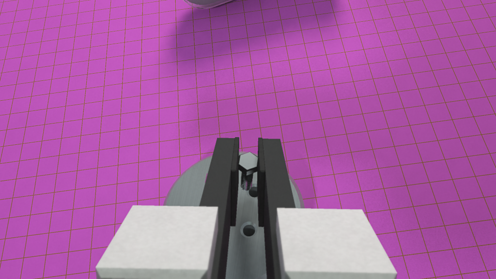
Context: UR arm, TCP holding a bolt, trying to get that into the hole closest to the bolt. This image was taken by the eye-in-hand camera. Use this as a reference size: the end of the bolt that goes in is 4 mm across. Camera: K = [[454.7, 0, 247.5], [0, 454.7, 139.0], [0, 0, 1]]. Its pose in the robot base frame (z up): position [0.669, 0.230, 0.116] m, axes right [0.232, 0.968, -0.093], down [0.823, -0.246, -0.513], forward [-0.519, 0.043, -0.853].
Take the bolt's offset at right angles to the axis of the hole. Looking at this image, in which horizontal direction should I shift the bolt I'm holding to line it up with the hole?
To the right.

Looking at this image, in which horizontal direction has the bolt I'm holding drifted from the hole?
To the left.

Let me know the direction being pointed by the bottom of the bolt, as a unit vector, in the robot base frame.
[-0.03, -0.13, -0.99]

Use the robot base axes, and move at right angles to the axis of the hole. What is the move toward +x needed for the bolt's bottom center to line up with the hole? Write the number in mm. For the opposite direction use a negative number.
-0.7

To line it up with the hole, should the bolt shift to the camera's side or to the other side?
the other side

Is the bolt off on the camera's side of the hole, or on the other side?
the camera's side

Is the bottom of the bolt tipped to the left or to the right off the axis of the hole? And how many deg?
left, 8 degrees

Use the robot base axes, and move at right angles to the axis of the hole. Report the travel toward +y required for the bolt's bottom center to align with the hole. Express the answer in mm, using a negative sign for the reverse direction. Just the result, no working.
+2.5

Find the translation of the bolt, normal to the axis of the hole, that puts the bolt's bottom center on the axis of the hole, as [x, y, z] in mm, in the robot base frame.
[-0.7, 2.5, 0.0]

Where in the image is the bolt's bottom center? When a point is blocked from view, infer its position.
(246, 185)

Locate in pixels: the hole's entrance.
(254, 190)

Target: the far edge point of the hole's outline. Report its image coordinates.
(253, 185)

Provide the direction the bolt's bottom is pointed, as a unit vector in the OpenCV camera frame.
[-0.04, 0.51, 0.86]

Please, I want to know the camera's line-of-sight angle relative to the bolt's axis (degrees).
25 degrees

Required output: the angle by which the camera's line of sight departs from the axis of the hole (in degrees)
25 degrees

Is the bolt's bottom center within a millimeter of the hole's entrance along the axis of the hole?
no

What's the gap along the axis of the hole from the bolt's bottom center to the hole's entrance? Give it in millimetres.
7.2 mm

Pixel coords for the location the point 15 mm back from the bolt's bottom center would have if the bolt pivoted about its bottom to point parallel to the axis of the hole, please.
(241, 165)

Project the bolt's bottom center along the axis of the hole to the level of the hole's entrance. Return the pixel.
(248, 194)

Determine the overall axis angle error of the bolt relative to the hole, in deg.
8 degrees
